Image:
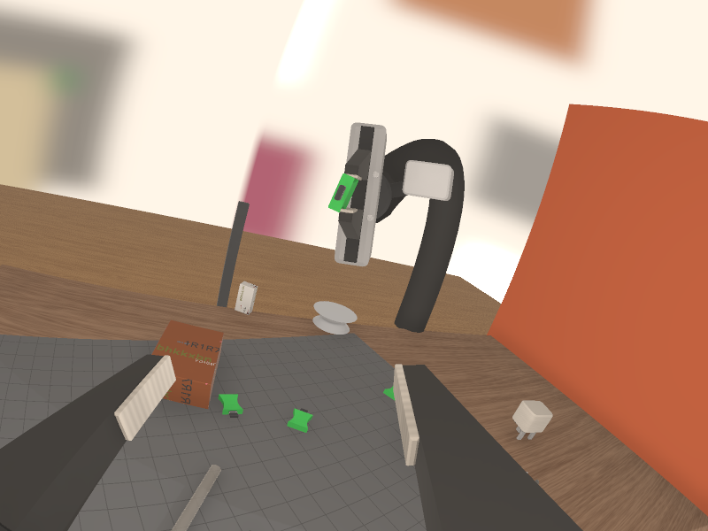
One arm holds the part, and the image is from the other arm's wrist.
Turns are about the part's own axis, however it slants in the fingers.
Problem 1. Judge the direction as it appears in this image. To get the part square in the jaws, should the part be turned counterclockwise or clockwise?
counterclockwise
